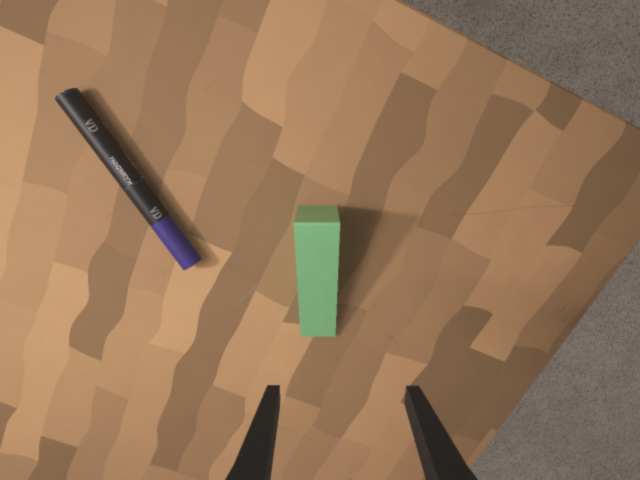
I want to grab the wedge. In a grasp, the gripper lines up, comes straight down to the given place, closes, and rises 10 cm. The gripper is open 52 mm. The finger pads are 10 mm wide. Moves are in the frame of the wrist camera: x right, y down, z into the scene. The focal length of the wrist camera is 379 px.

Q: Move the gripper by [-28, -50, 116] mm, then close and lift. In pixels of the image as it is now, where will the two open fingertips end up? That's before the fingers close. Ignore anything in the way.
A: [258, 259] and [330, 259]

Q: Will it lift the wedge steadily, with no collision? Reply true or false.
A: false

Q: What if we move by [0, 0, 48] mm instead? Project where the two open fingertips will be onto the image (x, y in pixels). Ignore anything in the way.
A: [289, 356] and [385, 357]

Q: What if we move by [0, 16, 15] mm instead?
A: [283, 416] and [397, 416]

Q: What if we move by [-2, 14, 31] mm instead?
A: [283, 395] and [387, 396]

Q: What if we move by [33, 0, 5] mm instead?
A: [358, 389] and [479, 389]

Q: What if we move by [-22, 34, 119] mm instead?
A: [267, 374] and [338, 374]

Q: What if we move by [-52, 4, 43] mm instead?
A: [190, 368] and [288, 369]

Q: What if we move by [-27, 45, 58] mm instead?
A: [243, 431] and [334, 432]

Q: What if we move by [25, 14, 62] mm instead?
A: [334, 374] and [423, 374]
